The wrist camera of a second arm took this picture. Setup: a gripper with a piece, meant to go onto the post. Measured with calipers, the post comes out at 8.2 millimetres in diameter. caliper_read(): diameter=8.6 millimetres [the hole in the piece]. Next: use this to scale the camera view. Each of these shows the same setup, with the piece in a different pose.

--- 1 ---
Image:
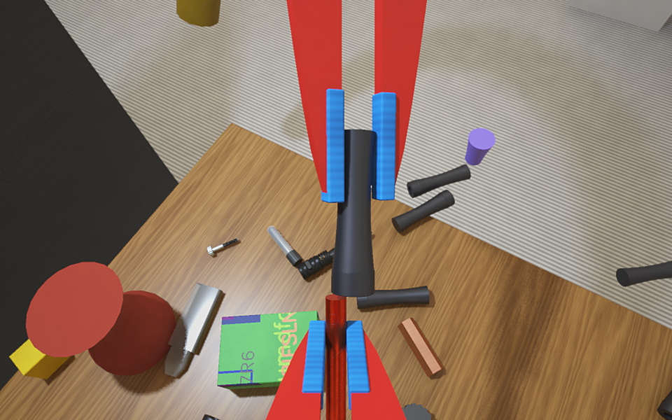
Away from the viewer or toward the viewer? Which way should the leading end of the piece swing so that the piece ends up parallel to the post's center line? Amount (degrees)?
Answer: away, 5 degrees

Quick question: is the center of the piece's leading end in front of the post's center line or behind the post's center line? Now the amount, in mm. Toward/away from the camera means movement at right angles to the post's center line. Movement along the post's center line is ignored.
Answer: in front, 2.2 mm

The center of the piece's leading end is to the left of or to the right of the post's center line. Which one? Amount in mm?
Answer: right, 6.5 mm

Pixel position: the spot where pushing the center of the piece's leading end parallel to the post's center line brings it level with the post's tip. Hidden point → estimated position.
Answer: [352, 299]

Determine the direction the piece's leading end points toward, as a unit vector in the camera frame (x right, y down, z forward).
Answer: [-0.01, 1.00, 0.01]

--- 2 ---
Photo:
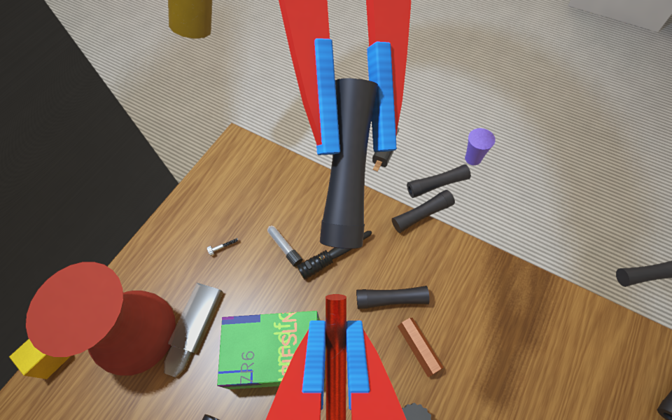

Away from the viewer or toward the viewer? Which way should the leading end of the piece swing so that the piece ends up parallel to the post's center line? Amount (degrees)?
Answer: toward, 1 degree

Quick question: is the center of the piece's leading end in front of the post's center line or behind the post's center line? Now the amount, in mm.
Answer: behind, 1.2 mm

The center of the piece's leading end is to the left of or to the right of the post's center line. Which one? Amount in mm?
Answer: right, 2.0 mm

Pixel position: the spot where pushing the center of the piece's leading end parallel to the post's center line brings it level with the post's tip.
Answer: [341, 296]

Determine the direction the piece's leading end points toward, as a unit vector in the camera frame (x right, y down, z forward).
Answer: [-0.09, 0.99, 0.11]

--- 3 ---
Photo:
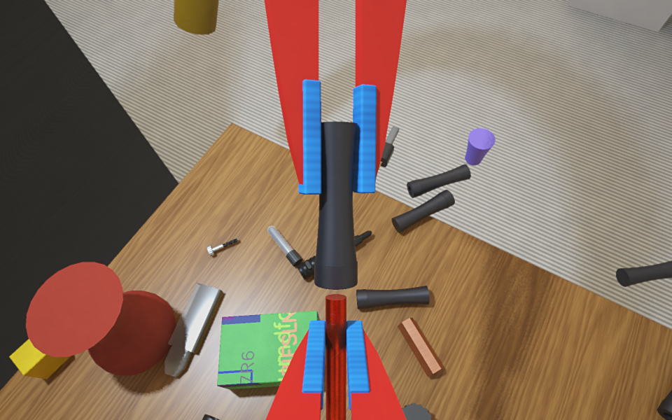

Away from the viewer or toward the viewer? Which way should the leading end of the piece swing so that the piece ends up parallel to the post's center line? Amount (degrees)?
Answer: 0 degrees

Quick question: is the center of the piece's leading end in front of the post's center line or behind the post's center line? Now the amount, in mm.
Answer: 0.0 mm

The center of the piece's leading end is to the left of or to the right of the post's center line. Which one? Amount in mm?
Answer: 0.0 mm

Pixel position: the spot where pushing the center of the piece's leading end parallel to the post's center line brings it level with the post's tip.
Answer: [335, 297]

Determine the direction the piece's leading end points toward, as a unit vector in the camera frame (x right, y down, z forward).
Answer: [0.00, 1.00, 0.10]

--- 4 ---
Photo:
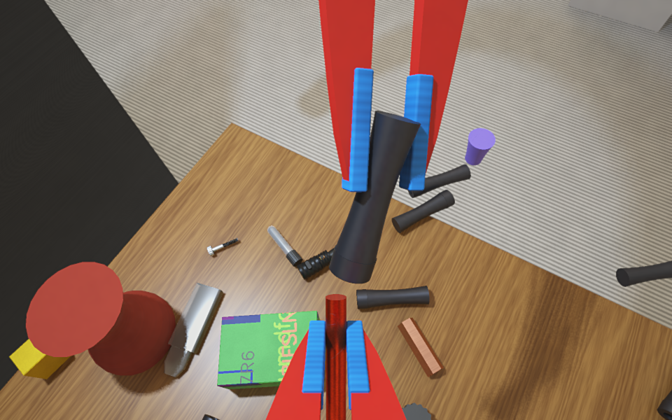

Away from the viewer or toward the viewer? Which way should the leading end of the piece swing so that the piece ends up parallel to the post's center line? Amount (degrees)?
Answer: toward, 14 degrees

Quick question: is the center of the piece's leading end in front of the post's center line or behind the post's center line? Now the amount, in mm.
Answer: in front, 0.1 mm

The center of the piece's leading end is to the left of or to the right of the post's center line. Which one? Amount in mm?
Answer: right, 5.3 mm

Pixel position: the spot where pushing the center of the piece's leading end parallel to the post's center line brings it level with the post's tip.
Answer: [349, 297]

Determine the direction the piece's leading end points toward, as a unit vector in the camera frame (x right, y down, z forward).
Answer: [-0.26, 0.91, 0.33]

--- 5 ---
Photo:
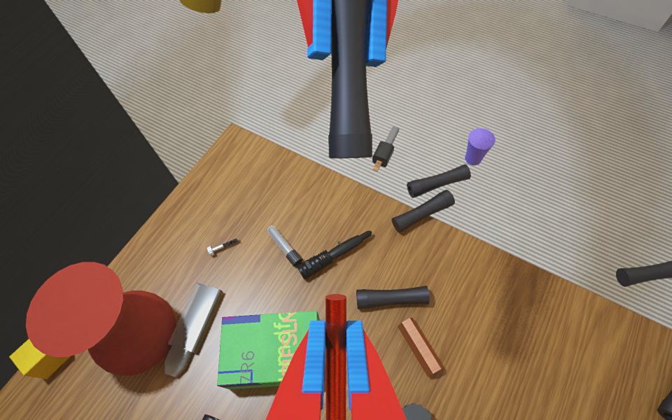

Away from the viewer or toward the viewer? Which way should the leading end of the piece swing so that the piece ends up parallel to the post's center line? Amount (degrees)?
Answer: toward, 3 degrees

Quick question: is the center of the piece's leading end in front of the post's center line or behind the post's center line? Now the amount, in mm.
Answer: behind, 2.4 mm

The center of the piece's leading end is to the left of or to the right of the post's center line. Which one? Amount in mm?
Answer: right, 5.6 mm

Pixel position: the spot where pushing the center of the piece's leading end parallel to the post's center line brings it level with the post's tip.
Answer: [350, 295]

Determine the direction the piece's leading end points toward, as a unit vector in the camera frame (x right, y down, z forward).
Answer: [0.03, 0.99, 0.15]

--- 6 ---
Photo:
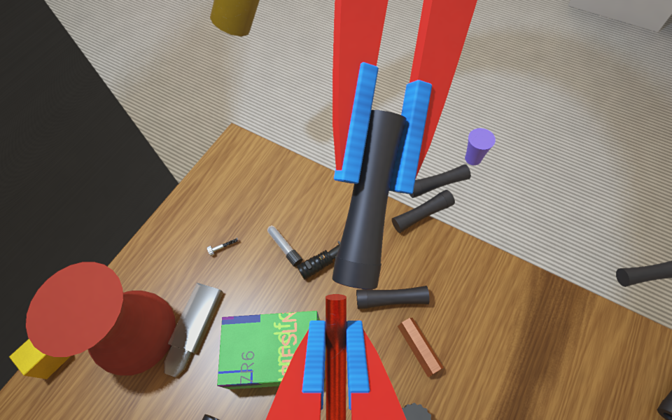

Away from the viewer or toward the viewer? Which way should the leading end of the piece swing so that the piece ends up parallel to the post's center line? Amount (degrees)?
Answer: away, 4 degrees

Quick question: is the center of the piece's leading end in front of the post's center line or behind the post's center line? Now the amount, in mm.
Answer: in front, 10.6 mm

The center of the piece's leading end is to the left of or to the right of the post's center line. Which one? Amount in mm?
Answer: right, 6.9 mm

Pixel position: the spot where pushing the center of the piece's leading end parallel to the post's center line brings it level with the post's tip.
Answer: [354, 306]

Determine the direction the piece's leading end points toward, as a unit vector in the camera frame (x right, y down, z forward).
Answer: [-0.17, 0.98, 0.03]

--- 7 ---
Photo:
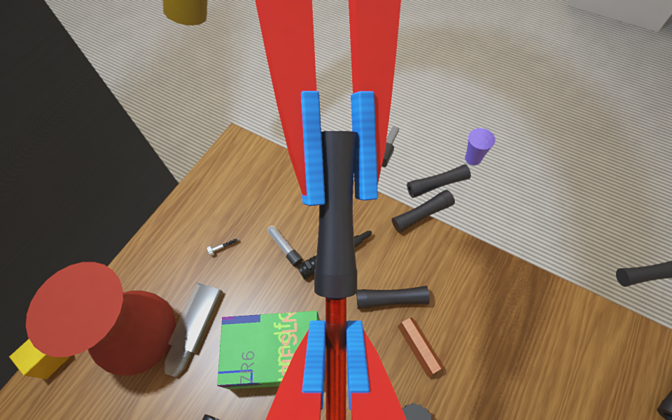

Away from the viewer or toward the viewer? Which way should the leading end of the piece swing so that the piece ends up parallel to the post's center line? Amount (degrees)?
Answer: 0 degrees

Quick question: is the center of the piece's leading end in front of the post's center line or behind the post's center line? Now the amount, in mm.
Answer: 0.0 mm

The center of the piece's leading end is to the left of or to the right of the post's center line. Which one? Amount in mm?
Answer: 0.0 mm

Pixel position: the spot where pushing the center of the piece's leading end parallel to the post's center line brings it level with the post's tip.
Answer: [335, 297]

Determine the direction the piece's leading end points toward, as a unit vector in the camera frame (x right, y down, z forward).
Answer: [0.00, 1.00, 0.10]

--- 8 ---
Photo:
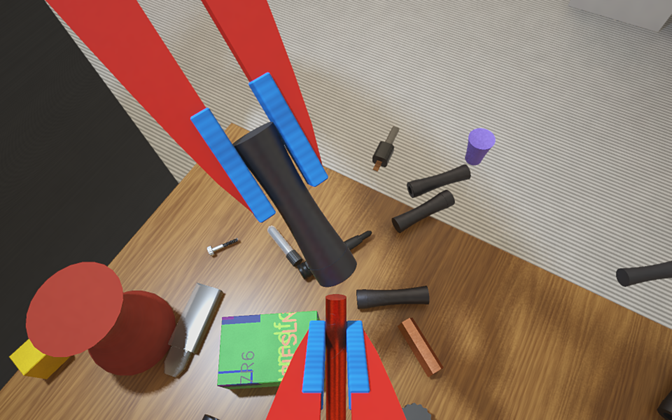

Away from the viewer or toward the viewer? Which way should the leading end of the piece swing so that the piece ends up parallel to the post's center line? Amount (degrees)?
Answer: toward, 19 degrees

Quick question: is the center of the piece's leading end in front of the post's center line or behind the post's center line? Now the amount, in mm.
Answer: in front, 1.3 mm

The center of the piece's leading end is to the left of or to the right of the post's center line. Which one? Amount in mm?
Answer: right, 0.7 mm

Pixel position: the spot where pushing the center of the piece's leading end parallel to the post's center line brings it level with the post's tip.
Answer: [337, 298]

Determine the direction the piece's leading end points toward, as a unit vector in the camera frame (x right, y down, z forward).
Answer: [0.47, 0.81, 0.36]
